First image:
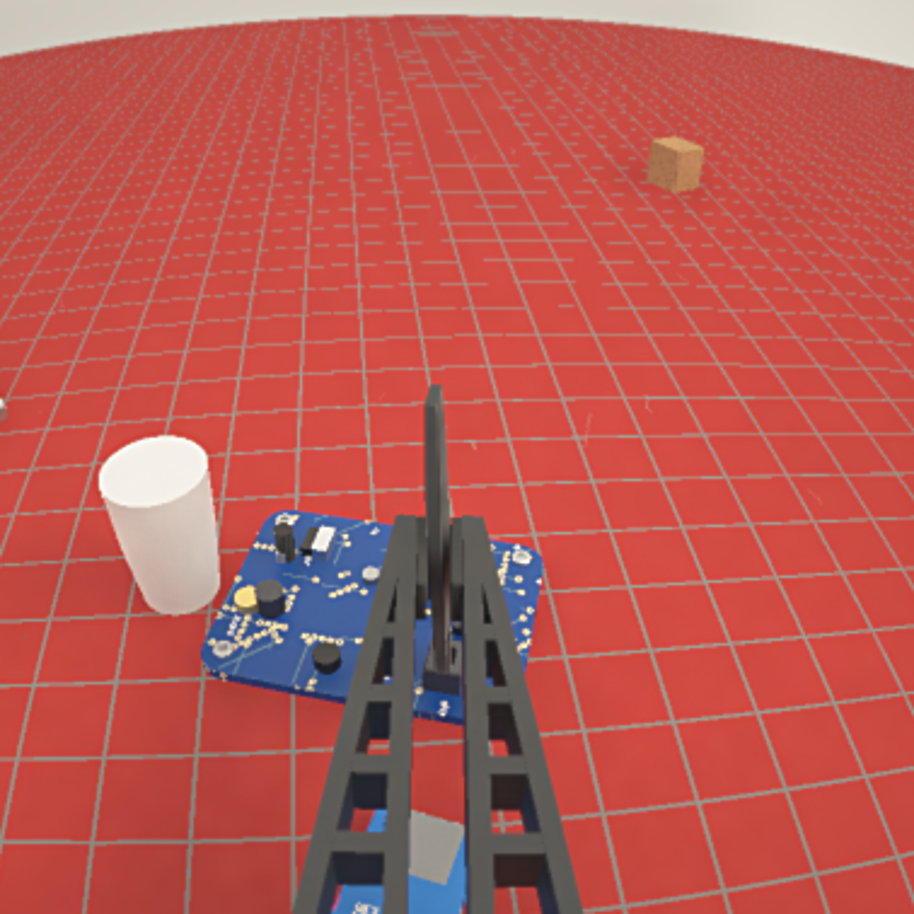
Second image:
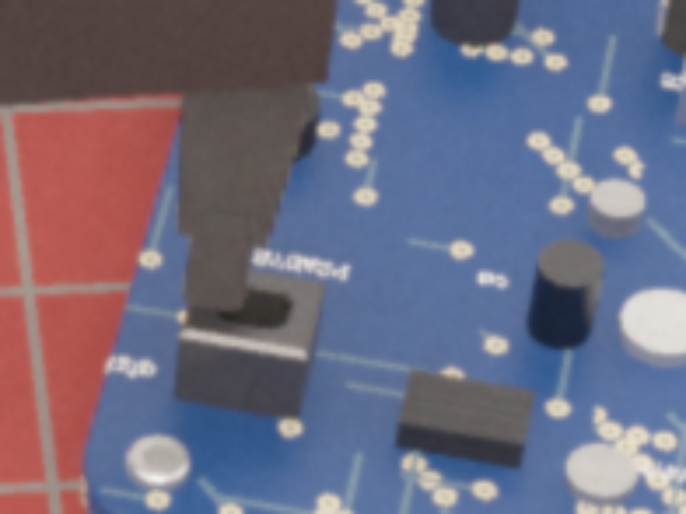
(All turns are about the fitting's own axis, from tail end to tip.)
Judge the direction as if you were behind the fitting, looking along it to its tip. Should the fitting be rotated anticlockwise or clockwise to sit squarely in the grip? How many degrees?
anticlockwise, 8.4°

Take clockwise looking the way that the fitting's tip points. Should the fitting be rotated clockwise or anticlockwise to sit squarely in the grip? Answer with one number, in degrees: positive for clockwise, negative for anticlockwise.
-8.4

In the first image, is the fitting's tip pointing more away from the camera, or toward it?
away

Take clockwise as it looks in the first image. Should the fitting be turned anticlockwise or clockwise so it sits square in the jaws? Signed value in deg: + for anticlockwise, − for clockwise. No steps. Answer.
+8.4
